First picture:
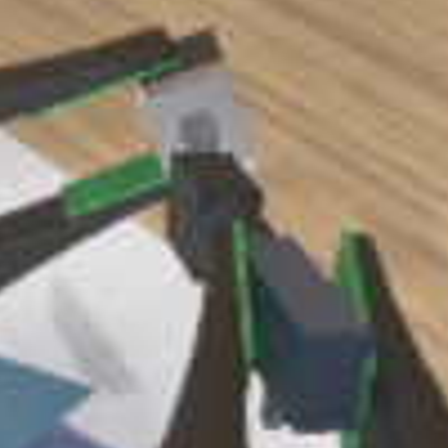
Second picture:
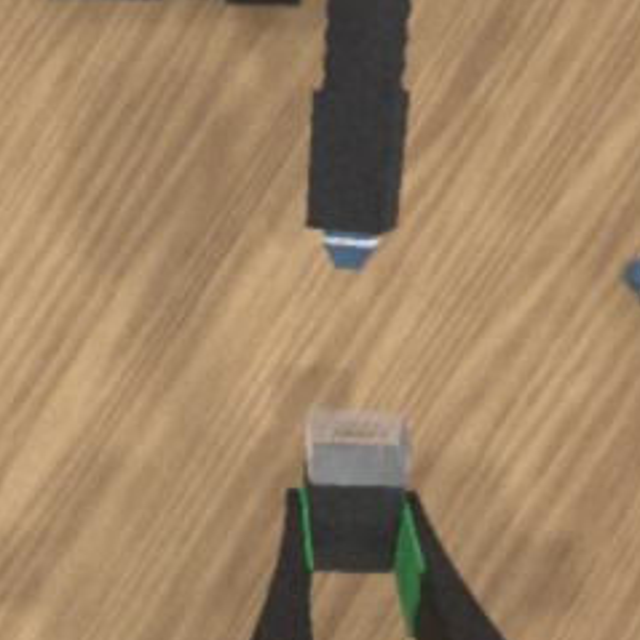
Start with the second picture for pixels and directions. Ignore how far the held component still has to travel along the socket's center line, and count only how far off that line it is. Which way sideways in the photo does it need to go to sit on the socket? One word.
right
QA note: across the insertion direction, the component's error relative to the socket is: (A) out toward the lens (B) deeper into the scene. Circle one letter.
A
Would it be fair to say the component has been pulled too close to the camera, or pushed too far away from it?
pulled
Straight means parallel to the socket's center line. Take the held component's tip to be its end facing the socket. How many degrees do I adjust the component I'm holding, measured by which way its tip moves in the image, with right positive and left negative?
-2°
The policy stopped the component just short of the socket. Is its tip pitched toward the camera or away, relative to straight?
Its tip is pitched toward the camera.
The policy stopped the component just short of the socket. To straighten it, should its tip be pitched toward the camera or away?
Its tip should be pitched away from the camera.
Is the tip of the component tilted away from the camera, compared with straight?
No
